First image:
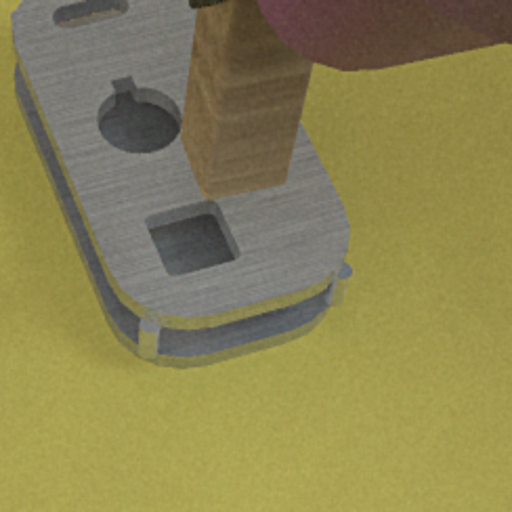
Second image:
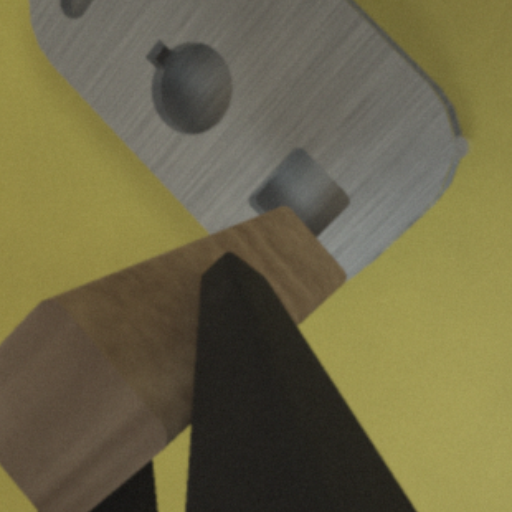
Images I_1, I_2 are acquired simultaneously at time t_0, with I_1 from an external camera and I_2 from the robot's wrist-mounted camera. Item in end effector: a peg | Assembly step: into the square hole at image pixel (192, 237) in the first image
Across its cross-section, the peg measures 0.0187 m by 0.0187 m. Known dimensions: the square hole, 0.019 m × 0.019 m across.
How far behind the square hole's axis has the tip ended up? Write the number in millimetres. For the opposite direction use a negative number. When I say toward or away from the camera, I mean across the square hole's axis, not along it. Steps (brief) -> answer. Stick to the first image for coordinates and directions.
The first image: tip at (233,157), square hole at (192,237)
The second image: tip at (281,271), square hole at (298,200)
Let g be the gap along the axis, d the offset away from the first image's camera, and s the offset to the right in the first image
s ≈ 6.5 mm
In the first image it looks 17.6 mm out along the axis: 0.6 g + 0.8 d - 0.01 s = 17.6
In the second image it looks 11.9 mm across the axis (down is positive): -1.0 d - 0.02 s = 11.9
Solving: g = 45.5 mm, d = -12.0 mm
Answer: -12.0
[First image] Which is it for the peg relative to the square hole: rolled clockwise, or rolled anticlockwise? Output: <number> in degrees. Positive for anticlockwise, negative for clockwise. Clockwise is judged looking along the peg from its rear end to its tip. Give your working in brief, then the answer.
Across its tip, its midline runs from (191,166) to (274,148)
Matched to the square hole, that would run from (191,168) to (273,147)
So it's rolled about 3° clockwise
Answer: -3
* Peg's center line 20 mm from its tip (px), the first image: (244,94)
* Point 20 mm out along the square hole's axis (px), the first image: (199,185)
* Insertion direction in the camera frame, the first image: [-0.01, 0.45, 0.89]
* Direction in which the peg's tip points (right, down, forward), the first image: [-0.02, 0.43, 0.90]
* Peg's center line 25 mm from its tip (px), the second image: (239,299)
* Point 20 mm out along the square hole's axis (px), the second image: (272,208)
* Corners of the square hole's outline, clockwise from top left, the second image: (298,143), (353,201), (297,256), (245,200)
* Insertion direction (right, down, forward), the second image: [0.40, -0.25, 0.88]
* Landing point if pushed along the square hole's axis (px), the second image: (338,241)
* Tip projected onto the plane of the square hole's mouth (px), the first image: (213,281)
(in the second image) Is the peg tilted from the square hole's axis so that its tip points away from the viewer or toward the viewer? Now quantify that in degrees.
1° away
